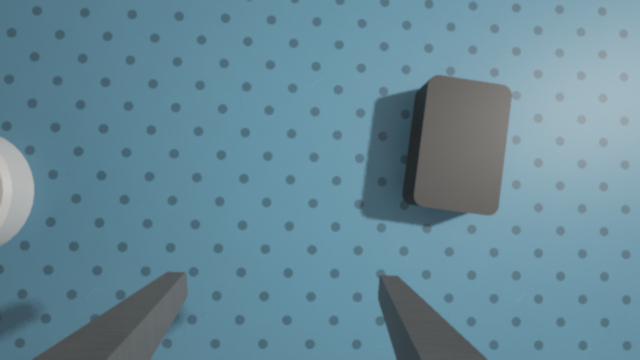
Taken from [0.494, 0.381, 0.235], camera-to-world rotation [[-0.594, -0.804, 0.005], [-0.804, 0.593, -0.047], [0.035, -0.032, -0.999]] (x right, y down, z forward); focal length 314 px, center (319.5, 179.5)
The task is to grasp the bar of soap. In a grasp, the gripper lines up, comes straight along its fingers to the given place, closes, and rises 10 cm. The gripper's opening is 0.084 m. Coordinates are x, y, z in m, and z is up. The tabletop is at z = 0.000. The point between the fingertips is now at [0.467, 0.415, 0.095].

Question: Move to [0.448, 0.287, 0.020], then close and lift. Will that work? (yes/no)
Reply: yes

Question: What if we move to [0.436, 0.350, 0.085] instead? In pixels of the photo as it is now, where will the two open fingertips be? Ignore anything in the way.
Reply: [345, 247] and [517, 250]

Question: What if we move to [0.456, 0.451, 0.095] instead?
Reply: [133, 354] and [328, 355]

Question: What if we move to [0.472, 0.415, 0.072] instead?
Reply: [198, 262] and [363, 265]

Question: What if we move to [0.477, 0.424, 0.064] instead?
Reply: [183, 261] and [341, 263]

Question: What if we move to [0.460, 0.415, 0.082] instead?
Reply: [206, 287] and [381, 289]
